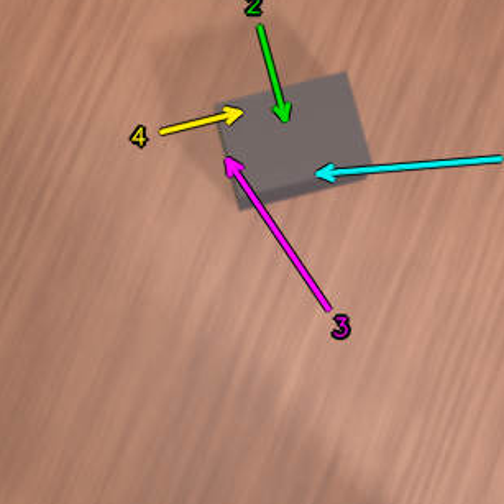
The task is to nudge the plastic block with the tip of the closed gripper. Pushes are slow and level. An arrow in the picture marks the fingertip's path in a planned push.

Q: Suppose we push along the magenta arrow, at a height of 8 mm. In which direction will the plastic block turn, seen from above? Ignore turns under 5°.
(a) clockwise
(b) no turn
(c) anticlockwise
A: a
